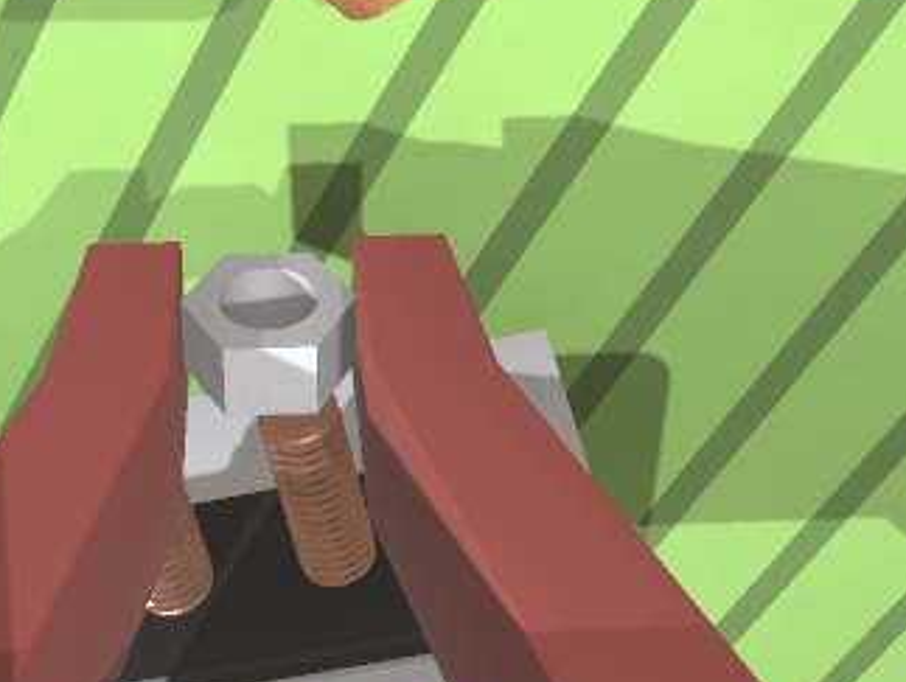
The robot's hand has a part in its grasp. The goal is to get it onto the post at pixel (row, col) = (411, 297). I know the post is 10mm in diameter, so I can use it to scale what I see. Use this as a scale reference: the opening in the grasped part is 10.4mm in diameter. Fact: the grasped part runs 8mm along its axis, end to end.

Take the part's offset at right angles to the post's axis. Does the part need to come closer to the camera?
No.
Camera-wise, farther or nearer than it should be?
Nearer
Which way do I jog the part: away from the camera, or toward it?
away
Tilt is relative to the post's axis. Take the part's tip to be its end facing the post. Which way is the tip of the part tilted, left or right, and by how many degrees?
Left, 12 degrees
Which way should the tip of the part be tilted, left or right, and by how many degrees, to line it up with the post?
Right, 12 degrees
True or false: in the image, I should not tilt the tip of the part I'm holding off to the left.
True
